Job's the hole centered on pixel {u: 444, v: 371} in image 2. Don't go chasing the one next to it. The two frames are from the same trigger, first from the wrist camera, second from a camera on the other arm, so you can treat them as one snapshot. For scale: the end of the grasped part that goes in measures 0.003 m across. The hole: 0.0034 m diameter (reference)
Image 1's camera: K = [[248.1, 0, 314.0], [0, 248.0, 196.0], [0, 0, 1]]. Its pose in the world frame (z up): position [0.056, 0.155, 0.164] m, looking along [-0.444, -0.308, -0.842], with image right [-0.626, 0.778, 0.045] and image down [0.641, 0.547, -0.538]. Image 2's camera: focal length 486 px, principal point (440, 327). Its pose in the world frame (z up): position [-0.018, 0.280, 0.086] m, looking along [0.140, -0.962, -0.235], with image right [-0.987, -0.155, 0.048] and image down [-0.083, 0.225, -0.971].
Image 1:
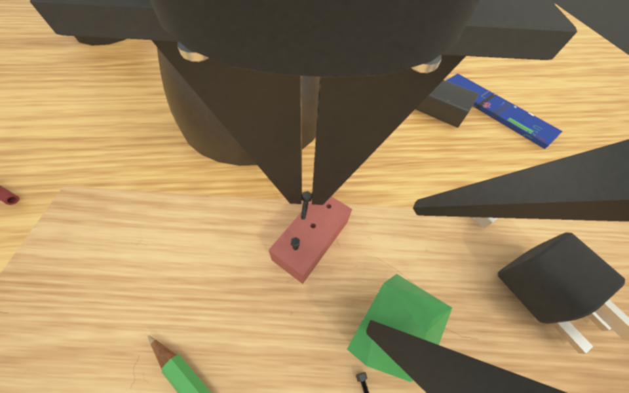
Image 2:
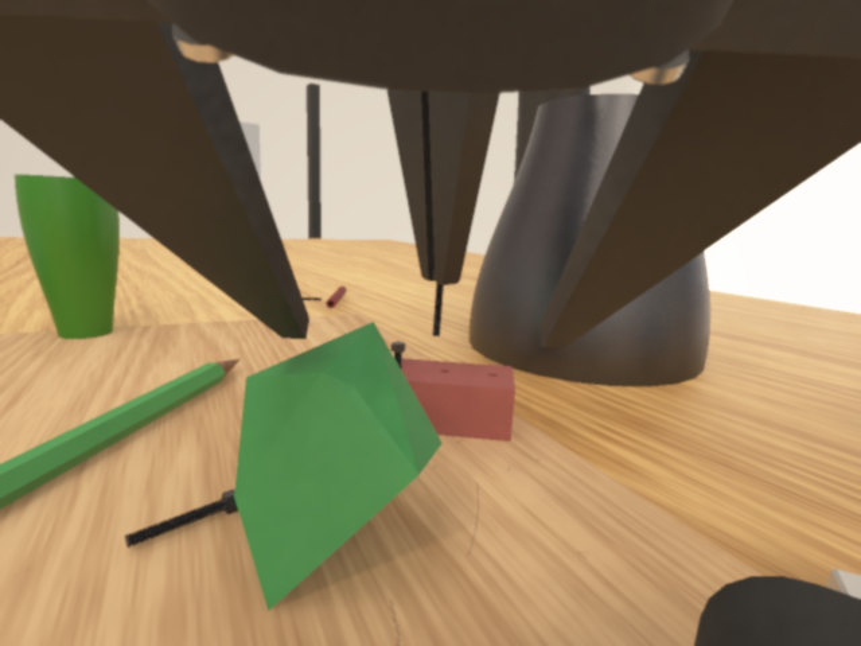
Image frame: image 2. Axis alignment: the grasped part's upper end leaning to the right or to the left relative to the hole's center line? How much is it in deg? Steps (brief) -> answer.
Tip at (436, 335)
10 mm back along its center line: (438, 308)
If it were straight, that would be at (437, 307)
The difference has a component of 0.8 px to the right
At about 2.87 px/mm, that's 0.8 / 2.87 = 0.3 mm
Its upper end leans asin(0.3 / 10) = 2° that way, so its tip points to the left
=> right, 2 deg

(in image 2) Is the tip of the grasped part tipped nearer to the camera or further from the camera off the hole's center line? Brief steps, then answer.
If it were straight, the grasped part would be seen about 75° from end-on
It's seen about 71° from end-on
Its upper end leans 75 - 71 = 4° nearer to the camera, so its tip points further from the camera
=> further

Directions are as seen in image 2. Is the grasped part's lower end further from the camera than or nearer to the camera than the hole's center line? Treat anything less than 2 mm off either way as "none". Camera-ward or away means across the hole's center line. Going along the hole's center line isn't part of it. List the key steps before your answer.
Image 2: tip at (436, 335), hole at (444, 371)
Image 1: tip at (303, 217), hole at (313, 225)
Let g be the gap along the axis, d the offset away from image 2's camera, and s the offset to the right in image 2
s ≈ -3.7 mm
In image 2 it looks 12.4 mm out along the axis: 0.95 g + 0.32 d = 12.4
In image 1 it looks -5.9 mm across the axis (right is positive): -0.9 d + 0.44 s = -5.9
Solving: g = 11.5 mm, d = 4.7 mm
=> further
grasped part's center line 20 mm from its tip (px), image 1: (306, 198)
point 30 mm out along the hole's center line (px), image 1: (315, 198)
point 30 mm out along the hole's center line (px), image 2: (449, 286)
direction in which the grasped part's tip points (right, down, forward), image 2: [-0.08, 0.95, 0.30]
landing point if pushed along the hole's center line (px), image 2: (434, 366)
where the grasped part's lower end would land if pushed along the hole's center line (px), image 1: (303, 226)
